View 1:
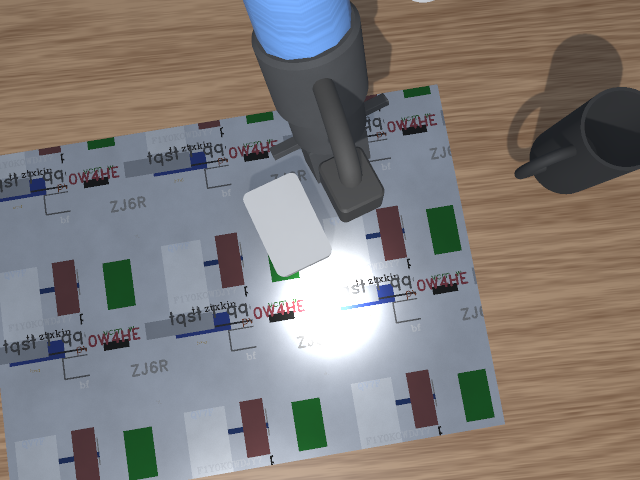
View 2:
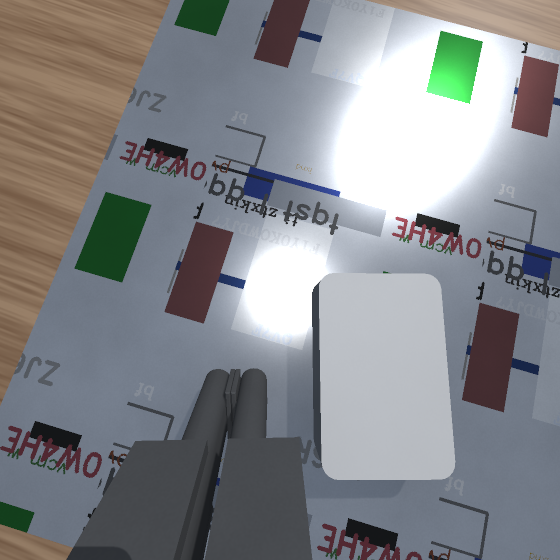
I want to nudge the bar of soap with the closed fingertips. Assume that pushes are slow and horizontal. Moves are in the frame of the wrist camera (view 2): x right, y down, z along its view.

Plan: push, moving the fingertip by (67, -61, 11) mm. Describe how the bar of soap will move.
It slides, and turns clockwise by about 35° (seen from above).
